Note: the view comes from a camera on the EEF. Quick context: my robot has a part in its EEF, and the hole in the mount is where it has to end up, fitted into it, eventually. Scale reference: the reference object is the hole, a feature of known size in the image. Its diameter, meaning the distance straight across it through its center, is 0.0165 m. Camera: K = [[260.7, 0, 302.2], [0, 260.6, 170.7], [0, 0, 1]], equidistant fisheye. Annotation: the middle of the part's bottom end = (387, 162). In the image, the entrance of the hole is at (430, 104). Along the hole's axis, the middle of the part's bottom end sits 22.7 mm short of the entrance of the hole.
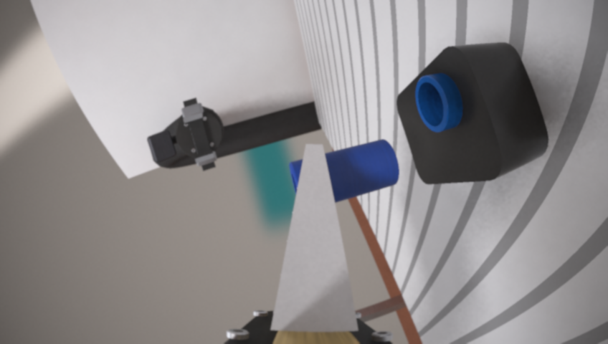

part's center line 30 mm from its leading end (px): (301, 185)
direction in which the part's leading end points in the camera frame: [0.96, -0.25, 0.11]
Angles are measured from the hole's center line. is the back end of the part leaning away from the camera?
no
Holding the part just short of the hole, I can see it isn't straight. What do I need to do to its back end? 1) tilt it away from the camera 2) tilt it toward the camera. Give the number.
1
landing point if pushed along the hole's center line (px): (441, 145)
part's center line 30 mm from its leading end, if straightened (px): (301, 188)
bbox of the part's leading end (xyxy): [376, 139, 399, 185]
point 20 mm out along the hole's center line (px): (382, 116)
